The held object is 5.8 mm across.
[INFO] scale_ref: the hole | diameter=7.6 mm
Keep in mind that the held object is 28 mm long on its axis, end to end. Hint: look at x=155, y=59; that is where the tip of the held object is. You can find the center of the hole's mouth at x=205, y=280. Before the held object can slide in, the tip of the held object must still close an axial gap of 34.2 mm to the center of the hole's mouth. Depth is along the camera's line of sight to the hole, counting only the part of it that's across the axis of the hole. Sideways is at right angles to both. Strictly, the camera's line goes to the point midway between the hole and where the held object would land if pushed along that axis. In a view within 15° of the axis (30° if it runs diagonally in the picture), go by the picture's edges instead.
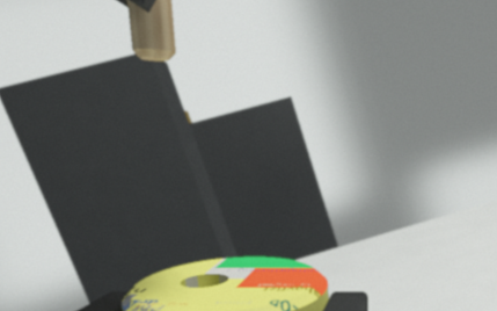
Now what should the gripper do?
Swing the held object's tail end 2° to the left and 3° toward the viewer, pivoting on its leading end. Shift the held object 3 mm to the right. Then push it straight in.
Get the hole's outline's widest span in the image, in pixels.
49 px
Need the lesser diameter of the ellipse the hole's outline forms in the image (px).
13 px
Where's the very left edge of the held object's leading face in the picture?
x=140, y=58
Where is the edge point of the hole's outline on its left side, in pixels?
x=180, y=283
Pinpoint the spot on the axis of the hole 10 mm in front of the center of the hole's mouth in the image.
x=198, y=221
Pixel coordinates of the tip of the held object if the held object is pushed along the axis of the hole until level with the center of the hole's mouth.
x=183, y=283
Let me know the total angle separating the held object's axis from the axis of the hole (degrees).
3°
